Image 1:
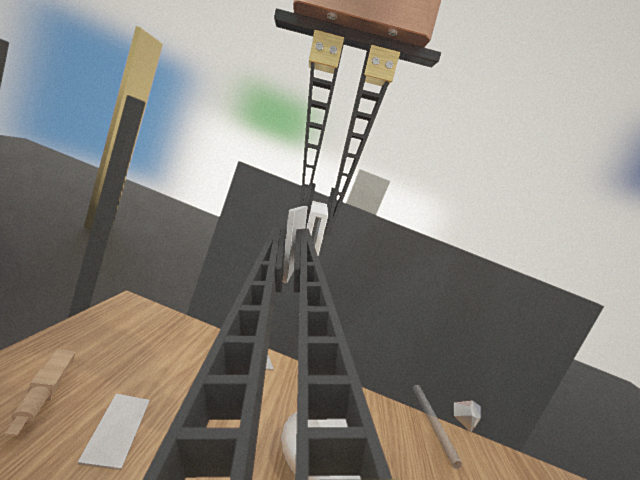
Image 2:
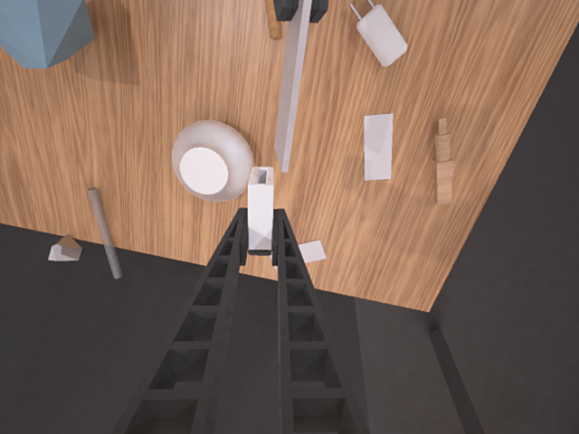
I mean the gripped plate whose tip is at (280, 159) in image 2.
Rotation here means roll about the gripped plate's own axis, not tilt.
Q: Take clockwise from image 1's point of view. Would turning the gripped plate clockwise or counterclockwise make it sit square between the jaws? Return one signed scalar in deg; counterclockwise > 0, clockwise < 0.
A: 5
